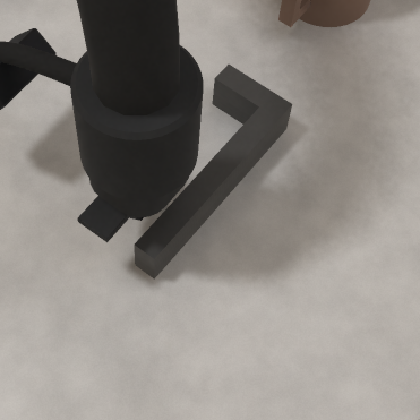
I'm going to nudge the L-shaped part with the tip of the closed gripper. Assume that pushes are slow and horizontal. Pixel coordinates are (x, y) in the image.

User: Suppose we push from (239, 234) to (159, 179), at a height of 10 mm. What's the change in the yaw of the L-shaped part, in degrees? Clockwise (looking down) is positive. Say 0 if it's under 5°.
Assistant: 33
